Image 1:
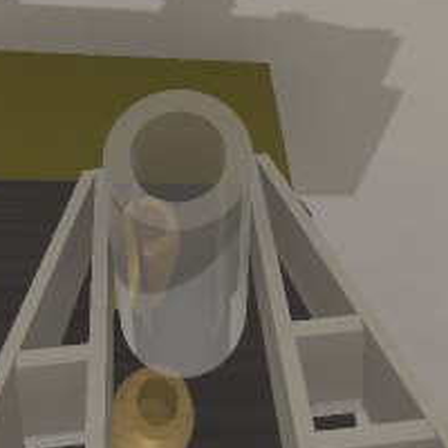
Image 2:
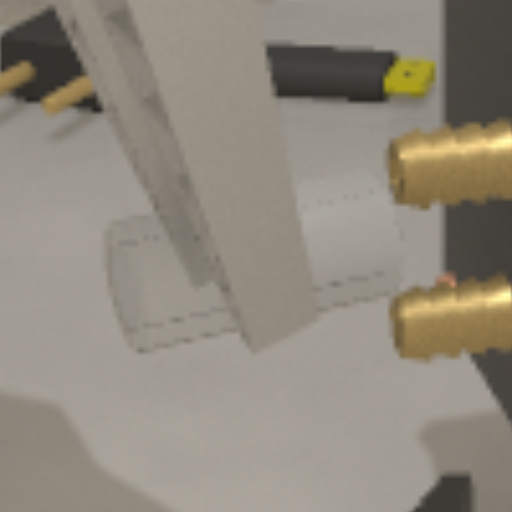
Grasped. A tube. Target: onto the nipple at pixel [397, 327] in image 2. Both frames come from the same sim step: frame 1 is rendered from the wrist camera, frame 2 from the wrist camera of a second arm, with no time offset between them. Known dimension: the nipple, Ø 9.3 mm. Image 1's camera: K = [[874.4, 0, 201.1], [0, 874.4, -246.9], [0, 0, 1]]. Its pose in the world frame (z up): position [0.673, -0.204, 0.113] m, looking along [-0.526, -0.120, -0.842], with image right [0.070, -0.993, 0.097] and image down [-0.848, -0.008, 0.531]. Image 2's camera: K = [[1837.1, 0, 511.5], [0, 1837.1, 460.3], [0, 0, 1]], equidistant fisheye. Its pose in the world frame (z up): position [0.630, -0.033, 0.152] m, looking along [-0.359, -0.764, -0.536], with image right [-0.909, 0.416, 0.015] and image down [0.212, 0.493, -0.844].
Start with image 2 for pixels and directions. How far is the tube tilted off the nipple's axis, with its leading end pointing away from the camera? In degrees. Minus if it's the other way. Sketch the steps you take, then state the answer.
If it were straight, the tube would be seen about 78° from end-on
It's seen about 67° from end-on
Its tail end leans 78 - 67 = 11° closer to the camera, so its leading end points farther from the camera
Answer: 11
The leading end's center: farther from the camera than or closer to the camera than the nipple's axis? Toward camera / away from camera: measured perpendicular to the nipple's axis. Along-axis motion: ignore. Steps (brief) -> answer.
Image 2: leading end at x=376, y=233, nipple at x=397, y=327
Image 1: leading end at x=183, y=307, nipple at x=149, y=223
Let g be the gap along the axis, d the offset away from image 2's camera, and s the offset downward in image 2
s ≈ -11.2 mm
In image 2 it looks 1.0 mm out along the axis: 0.98 g + 0.22 d + 0.01 s = 1.0
In image 1 it looks 6.5 mm across the axis (right is positive): 0.7 d - 0.71 s = 6.5
Solving: g = 1.6 mm, d = -2.1 mm
Answer: Closer
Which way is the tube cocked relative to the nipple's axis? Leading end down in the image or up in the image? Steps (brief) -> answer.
Leading end at x=376, y=233
30 mm back along its center line: x=131, y=286
If it were straight, that would be at x=120, y=267
The difference has a component of 20.9 px down in the image
At about 8.91 px/mm, that's 20.9 / 8.91 = 2.3 mm
Its tail end leans asin(2.3 / 30) = 4° that way, so its leading end points up in the image
Answer: Up
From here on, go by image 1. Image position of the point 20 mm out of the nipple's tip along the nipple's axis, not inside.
x=176, y=127
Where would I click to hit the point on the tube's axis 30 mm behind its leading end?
x=178, y=158
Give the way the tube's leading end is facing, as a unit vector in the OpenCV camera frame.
[0.00, 0.84, 0.54]
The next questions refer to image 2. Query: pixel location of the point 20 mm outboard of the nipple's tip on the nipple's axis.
x=230, y=350
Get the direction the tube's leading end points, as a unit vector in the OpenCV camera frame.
[0.87, -0.24, 0.42]
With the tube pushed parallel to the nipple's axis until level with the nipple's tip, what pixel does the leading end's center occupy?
x=389, y=232
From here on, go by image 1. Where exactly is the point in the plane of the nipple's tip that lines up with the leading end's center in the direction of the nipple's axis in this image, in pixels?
x=180, y=313
